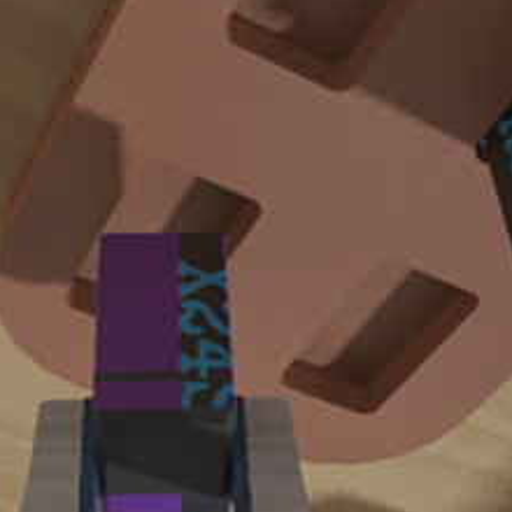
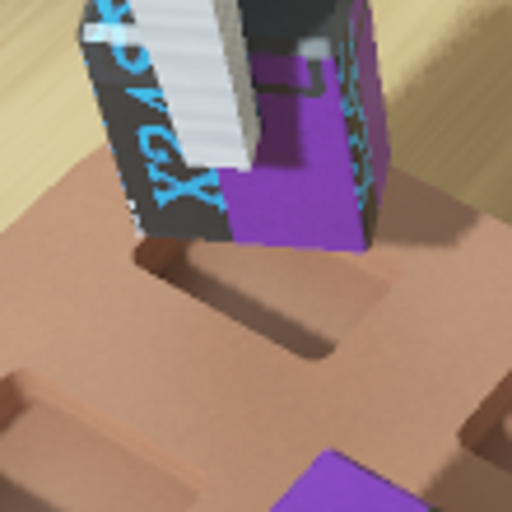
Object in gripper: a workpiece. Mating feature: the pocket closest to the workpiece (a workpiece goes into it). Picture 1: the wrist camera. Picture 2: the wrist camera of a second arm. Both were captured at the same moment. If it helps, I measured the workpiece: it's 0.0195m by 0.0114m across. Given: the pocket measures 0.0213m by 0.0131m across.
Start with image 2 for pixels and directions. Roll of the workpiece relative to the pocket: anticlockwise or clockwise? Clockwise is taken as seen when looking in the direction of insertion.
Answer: Anticlockwise

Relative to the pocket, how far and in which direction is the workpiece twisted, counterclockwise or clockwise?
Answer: It's twisted 27° counterclockwise.

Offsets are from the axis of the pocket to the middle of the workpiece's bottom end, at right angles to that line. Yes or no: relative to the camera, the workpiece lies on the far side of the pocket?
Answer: No

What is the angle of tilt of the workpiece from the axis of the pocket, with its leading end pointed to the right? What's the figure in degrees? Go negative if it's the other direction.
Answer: +1

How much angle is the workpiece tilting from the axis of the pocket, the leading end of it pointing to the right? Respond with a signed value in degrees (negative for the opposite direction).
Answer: +1
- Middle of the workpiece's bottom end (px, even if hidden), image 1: [162, 305]
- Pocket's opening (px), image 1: [158, 256]
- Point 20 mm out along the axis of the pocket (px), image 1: [156, 400]
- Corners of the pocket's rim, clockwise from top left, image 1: [147, 154], [268, 205], [168, 344], [59, 303]
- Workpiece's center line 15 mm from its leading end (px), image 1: [164, 422]
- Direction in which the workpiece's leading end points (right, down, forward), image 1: [0.00, -0.77, 0.64]
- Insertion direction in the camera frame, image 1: [0.02, -0.76, 0.65]
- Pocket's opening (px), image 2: [267, 262]
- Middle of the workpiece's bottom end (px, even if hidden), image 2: [266, 198]
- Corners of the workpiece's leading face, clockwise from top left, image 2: [173, 146], [382, 162], [362, 252], [148, 235]
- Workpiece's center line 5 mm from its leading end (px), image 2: [257, 156]
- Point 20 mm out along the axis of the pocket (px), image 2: [232, 91]
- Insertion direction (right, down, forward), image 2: [0.01, 0.50, 0.87]
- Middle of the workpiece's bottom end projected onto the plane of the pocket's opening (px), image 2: [280, 268]
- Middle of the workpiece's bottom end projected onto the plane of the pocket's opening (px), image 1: [163, 247]

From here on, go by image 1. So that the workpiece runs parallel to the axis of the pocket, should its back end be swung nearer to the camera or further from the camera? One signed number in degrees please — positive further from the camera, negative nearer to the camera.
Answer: 0
